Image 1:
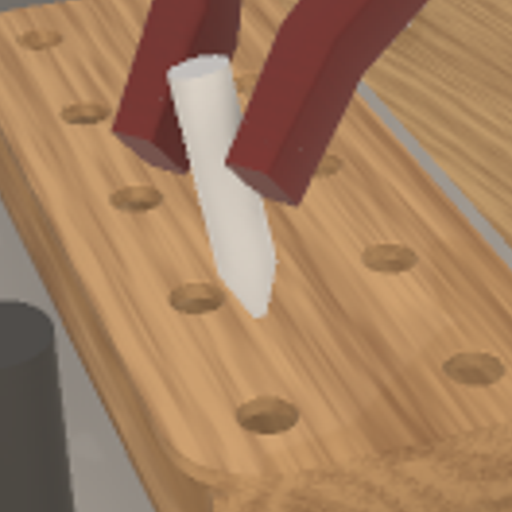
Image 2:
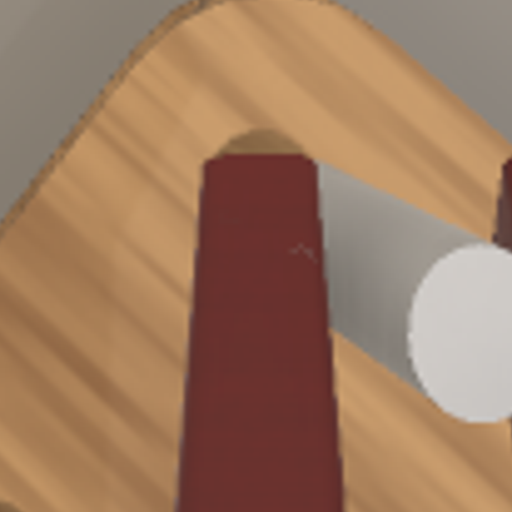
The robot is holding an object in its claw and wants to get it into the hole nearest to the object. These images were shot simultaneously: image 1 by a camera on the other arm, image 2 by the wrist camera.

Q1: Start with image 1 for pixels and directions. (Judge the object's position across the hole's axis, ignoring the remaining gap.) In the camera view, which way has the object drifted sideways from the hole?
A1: To the left
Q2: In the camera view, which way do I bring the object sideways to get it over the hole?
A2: To the right
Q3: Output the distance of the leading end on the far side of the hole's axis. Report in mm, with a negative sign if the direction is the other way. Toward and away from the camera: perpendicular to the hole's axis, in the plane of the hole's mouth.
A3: -2
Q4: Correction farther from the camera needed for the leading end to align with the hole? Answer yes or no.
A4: Yes
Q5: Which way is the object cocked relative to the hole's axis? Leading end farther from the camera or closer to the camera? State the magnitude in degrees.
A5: Closer, 7.9°
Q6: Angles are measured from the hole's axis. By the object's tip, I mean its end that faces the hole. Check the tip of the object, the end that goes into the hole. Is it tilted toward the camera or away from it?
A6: Toward the camera
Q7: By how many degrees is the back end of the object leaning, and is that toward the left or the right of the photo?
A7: 11.7°, toward the left.
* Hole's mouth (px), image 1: (267, 414)
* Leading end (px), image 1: (259, 314)
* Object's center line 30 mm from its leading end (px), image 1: (211, 122)
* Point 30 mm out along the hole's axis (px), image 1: (264, 245)
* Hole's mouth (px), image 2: (261, 195)
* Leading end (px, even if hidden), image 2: (273, 207)
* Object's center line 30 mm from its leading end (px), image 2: (426, 299)
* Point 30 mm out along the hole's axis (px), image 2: (283, 268)
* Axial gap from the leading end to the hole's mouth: 19 mm
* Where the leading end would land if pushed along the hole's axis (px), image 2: (259, 167)
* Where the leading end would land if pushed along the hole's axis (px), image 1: (261, 421)
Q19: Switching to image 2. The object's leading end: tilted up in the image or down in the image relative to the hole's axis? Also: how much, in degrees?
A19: Up, 0.7°
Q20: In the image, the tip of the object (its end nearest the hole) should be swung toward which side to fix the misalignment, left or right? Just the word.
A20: right
